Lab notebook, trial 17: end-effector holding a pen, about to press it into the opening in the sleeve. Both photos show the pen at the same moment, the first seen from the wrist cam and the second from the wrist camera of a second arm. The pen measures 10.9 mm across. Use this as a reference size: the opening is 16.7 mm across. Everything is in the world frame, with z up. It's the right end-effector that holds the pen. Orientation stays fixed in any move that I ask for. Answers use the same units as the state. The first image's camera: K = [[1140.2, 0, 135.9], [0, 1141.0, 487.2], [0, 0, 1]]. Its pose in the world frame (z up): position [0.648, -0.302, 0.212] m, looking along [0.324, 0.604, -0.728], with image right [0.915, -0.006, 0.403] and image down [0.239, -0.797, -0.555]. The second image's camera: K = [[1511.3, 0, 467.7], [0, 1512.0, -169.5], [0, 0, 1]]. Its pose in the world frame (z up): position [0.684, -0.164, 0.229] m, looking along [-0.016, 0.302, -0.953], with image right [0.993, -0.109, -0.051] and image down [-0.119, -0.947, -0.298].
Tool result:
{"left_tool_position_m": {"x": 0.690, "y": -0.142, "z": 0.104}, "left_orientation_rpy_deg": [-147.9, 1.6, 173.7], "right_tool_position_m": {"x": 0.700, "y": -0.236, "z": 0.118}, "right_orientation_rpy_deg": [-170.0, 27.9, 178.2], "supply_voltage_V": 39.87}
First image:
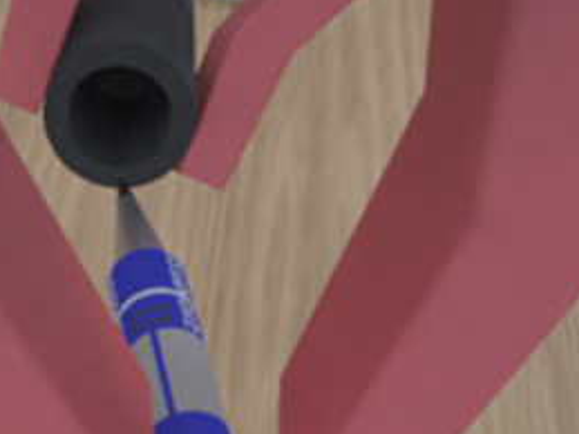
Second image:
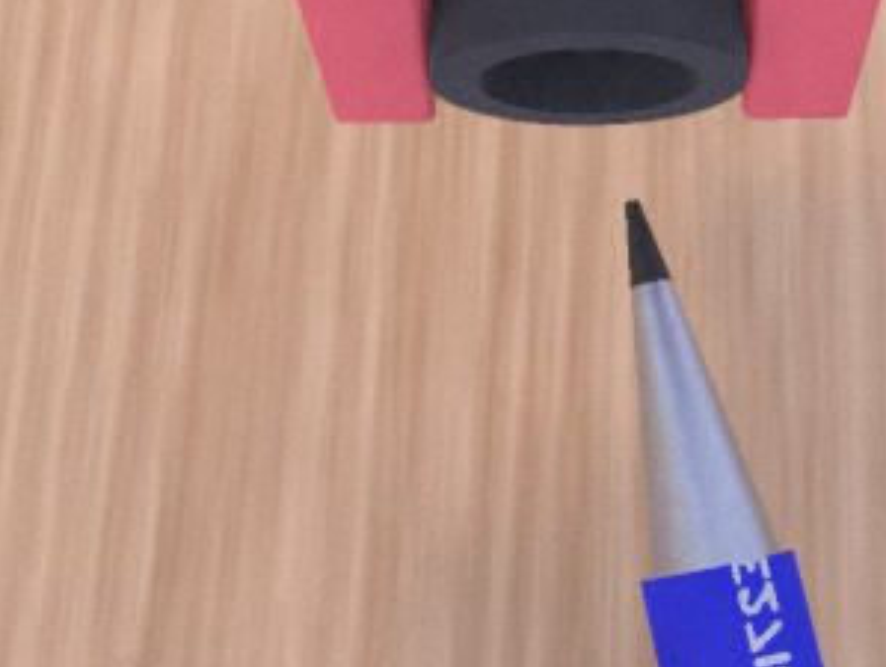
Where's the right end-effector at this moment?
{"x": 0.700, "y": -0.236, "z": 0.118}
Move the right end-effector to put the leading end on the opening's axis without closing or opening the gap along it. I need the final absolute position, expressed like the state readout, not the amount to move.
{"x": 0.697, "y": -0.235, "z": 0.124}
